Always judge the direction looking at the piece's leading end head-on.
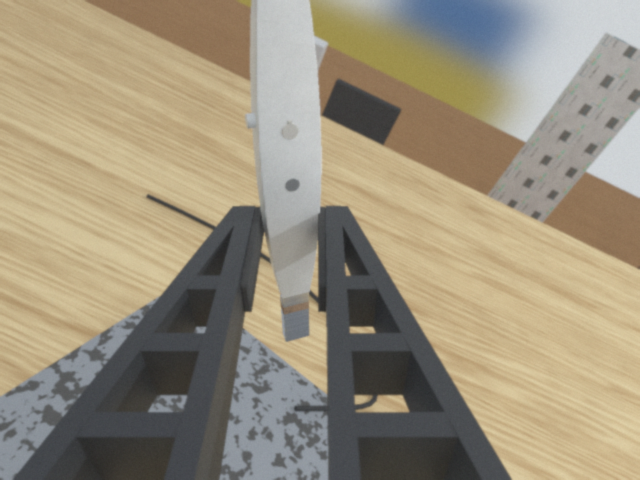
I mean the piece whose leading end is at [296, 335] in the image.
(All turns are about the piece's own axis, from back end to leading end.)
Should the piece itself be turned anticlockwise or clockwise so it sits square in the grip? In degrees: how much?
Anticlockwise, 19.4°
